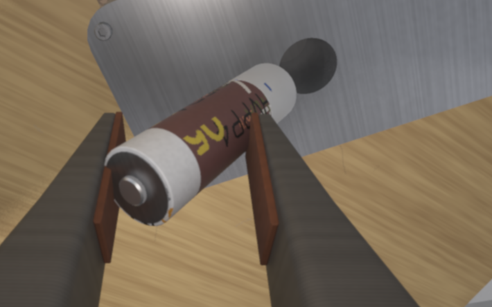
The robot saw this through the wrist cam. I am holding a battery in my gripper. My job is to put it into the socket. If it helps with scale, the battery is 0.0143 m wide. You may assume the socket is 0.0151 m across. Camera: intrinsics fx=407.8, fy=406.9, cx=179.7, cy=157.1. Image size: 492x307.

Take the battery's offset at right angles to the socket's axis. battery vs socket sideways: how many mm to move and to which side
12 mm, right

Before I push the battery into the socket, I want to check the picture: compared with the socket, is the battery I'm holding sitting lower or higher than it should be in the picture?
lower

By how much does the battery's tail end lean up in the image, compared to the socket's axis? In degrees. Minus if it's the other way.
-2

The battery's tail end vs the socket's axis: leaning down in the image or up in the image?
Down

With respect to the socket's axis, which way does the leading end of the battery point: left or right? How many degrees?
34 degrees right

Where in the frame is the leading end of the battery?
[268, 91]

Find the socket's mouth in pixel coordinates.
[307, 66]

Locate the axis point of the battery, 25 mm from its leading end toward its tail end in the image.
[216, 129]

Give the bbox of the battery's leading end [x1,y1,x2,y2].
[242, 62, 296, 119]

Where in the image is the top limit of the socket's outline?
[312, 37]

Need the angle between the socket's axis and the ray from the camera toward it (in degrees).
23

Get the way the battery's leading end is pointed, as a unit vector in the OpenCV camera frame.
[0.57, -0.42, 0.70]

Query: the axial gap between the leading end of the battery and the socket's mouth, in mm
11

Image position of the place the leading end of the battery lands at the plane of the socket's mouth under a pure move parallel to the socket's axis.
[261, 77]

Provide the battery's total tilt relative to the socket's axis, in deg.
34
